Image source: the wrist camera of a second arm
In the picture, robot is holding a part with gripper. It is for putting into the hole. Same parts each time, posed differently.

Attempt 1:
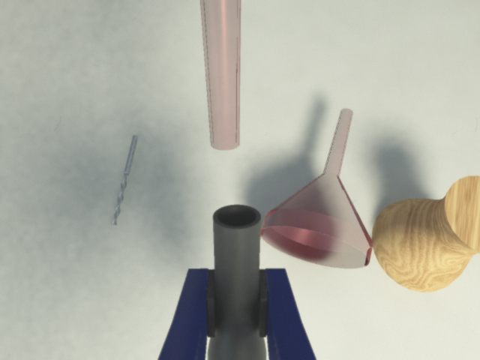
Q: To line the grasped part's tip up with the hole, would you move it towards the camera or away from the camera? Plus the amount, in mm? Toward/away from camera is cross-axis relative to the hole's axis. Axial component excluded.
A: 4 mm towards
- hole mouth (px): x=236, y=216
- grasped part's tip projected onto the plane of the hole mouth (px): x=226, y=209

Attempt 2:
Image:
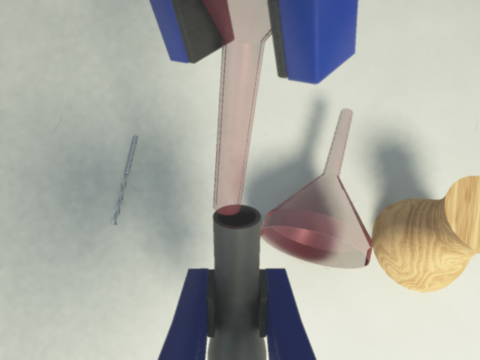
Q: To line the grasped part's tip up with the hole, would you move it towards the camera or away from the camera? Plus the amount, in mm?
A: 2 mm towards
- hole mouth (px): x=236, y=216
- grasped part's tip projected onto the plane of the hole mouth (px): x=226, y=212

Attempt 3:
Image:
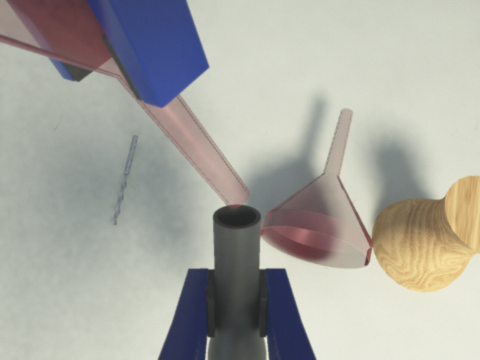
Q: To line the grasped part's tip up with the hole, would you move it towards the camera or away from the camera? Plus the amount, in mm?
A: 5 mm towards
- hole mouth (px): x=236, y=216
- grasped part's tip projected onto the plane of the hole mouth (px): x=238, y=208

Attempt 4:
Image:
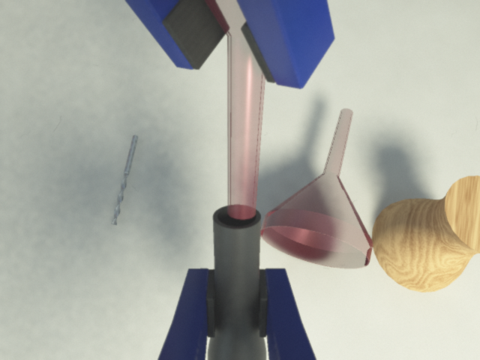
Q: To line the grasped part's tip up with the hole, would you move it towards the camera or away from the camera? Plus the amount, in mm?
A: 1 mm away
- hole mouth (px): x=236, y=216
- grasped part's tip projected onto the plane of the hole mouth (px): x=241, y=217

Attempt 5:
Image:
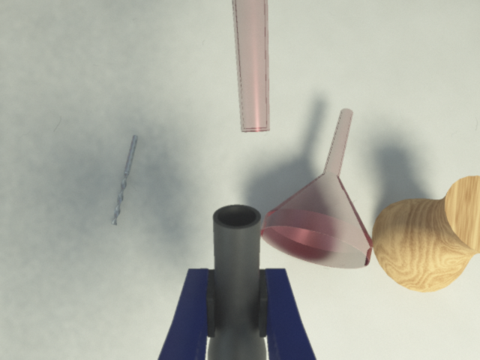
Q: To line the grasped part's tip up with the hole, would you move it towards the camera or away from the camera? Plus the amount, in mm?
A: 6 mm towards
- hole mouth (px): x=236, y=216
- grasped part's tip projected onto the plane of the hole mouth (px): x=253, y=206

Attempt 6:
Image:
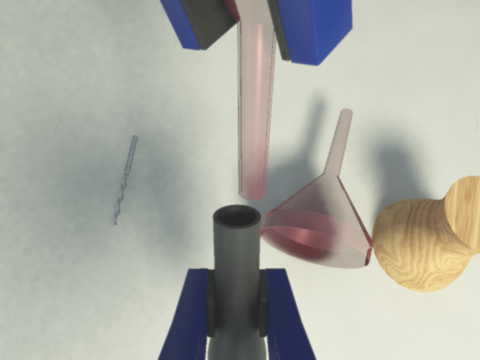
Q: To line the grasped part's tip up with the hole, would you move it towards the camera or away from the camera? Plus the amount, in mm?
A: 6 mm towards
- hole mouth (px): x=236, y=216
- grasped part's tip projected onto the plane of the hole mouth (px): x=251, y=207
